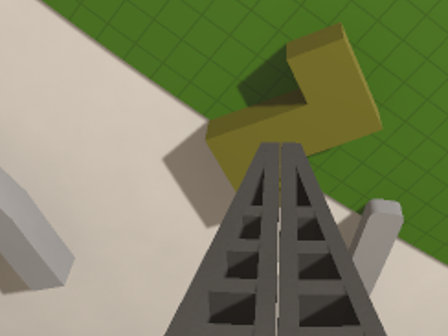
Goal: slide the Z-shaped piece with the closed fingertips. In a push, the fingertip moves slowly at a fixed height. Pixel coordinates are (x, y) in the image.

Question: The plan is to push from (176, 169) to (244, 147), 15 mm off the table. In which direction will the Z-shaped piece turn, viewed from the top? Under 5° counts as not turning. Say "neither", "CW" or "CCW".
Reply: neither
